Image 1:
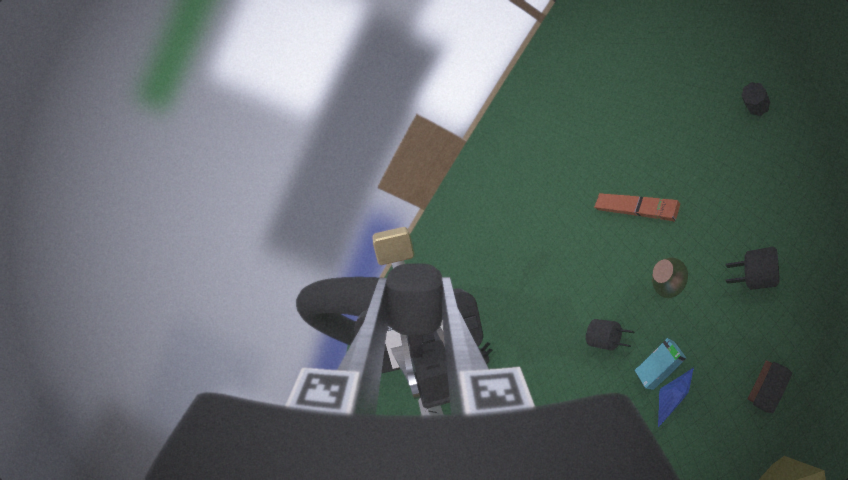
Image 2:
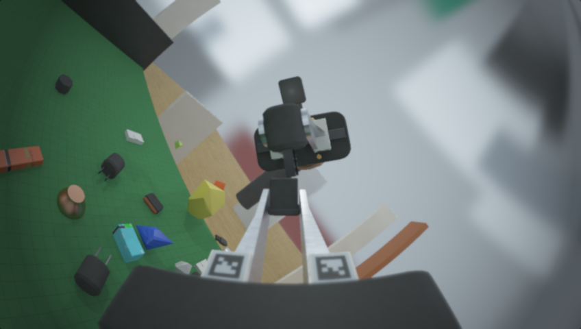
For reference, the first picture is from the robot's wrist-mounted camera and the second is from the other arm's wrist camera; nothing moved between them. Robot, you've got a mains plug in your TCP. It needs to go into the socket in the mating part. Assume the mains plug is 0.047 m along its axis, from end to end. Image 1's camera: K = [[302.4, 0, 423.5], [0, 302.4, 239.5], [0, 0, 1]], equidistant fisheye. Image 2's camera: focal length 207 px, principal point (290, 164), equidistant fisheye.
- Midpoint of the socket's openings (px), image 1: (430, 358)
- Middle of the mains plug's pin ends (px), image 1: (416, 349)
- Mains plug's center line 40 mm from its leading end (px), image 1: (414, 286)
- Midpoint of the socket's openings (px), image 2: (284, 178)
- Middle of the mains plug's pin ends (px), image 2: (293, 176)
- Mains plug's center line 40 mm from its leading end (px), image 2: (283, 118)
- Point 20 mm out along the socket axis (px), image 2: (284, 150)
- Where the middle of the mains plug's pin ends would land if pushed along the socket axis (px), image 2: (293, 179)
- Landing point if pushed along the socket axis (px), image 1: (417, 351)
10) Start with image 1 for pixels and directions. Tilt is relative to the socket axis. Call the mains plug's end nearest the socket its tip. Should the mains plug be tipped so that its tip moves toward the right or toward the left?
Its tip should move toward the right.
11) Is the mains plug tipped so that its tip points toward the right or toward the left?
Its tip points toward the left.
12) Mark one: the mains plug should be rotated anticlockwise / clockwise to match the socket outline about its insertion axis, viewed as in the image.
anticlockwise
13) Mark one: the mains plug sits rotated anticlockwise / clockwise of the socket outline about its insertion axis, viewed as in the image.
clockwise
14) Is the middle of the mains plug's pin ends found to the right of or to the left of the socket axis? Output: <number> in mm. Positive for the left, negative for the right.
+6.1
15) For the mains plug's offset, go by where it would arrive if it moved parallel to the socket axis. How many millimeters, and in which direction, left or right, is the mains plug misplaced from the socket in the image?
6.1 mm, left
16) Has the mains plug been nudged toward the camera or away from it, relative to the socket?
Away from it
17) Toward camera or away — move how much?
8.0 mm toward the camera.
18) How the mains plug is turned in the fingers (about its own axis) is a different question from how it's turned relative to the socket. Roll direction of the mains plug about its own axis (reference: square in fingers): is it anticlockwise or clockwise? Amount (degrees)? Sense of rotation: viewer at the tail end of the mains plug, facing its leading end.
0°
